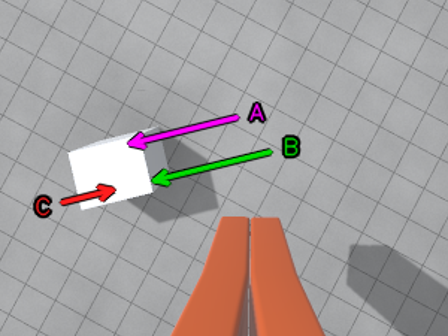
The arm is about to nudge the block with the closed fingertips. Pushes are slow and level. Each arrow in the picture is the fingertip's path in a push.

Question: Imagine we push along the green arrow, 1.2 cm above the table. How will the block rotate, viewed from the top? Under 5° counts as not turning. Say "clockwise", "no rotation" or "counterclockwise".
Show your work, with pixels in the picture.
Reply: The push goes from (269, 152) to (154, 180).
In the picture, it goes mostly left.
The center of mass is at (123, 164).
The push's line passes below the center of mass.
Pushing left, below the center of mass, turns it clockwise.
Answer: clockwise
